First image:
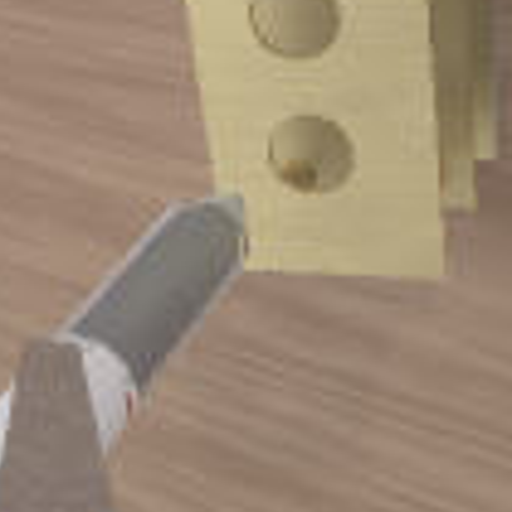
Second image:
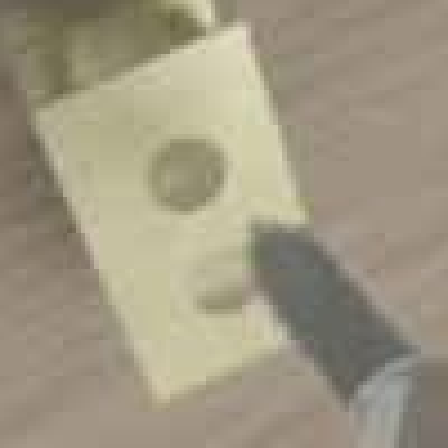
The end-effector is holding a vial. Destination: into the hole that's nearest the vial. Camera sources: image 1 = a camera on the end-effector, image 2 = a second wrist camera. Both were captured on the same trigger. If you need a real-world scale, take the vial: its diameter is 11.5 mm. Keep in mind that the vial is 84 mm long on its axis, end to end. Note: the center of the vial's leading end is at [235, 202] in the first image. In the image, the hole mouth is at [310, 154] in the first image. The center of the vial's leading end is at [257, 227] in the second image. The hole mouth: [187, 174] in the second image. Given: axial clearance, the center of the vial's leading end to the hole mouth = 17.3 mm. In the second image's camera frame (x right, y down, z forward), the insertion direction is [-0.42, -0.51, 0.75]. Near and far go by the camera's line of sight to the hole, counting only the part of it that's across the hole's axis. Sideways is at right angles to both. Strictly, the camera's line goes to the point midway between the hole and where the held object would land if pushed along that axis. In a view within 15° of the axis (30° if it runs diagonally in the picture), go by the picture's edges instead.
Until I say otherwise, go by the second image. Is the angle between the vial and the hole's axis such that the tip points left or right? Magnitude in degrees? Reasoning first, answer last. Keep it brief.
Tip at [257, 227]
30 mm back along its center line: [353, 346]
If it were straight, that would be at [340, 350]
The difference has a component of 13.0 px right
At about 8.68 px/mm, that's 13.0 / 8.68 = 1.5 mm
Its rear end leans asin(1.5 / 30) = 3° that way, so its tip points left
=> 3 degrees left
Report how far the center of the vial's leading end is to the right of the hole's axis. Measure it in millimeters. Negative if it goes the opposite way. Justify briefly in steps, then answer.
Tip at [257, 227], hole at [187, 174]
Gap along the axis ≈ 17.3 mm
Pushed straight in, it lands at [219, 170]
Its miss has a component of 30.0 px right
Scale that way ≈ 7.01 px/mm
Offset = 30.0 / 7.01 = 4.3 mm
=> 4.3
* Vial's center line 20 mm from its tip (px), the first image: [171, 280]
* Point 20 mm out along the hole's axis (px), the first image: [265, 224]
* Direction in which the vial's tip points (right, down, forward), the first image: [0.47, -0.49, 0.73]
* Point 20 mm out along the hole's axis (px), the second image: [228, 242]
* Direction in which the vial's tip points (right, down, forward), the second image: [-0.47, -0.50, 0.73]
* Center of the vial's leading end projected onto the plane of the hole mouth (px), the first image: [275, 144]
